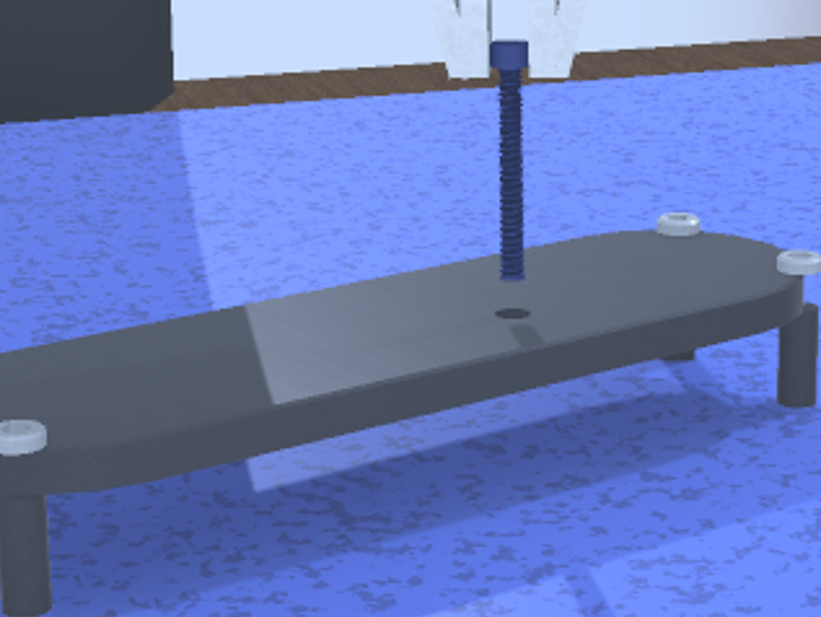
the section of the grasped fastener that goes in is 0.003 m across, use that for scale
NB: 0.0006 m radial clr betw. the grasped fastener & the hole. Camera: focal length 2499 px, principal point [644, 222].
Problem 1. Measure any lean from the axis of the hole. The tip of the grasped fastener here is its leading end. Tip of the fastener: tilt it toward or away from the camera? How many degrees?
Away, 5°

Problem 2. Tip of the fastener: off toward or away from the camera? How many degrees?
Toward, 5°
